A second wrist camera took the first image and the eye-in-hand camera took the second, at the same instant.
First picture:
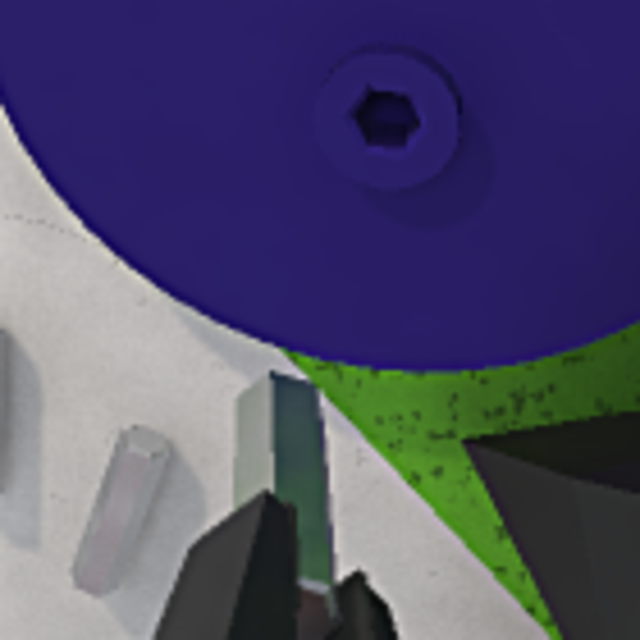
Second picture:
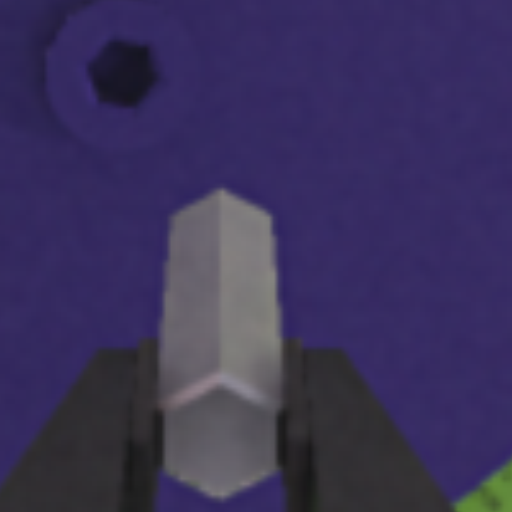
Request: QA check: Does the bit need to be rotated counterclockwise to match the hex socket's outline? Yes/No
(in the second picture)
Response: Yes
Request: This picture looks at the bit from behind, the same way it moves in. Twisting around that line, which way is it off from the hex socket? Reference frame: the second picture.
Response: Clockwise.
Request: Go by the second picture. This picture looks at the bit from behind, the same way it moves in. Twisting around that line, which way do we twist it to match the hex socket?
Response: Counterclockwise.
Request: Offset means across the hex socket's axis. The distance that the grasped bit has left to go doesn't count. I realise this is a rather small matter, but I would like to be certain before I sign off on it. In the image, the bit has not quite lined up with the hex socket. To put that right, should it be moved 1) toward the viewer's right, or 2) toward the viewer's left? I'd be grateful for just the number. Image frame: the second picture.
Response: 2
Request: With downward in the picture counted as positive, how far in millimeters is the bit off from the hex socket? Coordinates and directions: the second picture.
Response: +2.4 mm
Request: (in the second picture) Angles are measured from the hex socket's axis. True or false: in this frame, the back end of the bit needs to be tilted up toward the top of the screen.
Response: True
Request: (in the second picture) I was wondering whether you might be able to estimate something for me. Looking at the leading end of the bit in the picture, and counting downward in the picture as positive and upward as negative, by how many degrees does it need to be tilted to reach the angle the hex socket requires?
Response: +9°
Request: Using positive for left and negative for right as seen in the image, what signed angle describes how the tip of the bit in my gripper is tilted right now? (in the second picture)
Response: -8°
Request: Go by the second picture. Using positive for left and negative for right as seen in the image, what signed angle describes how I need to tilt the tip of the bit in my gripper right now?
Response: 8°
